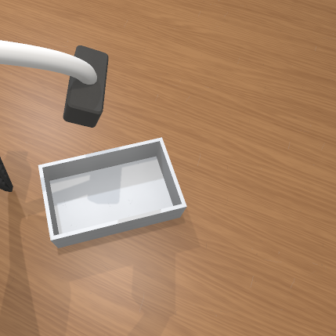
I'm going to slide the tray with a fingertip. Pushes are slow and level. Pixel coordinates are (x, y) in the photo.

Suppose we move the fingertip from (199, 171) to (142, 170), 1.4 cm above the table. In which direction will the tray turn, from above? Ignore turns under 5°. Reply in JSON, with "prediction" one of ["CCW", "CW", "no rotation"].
{"prediction": "CCW"}
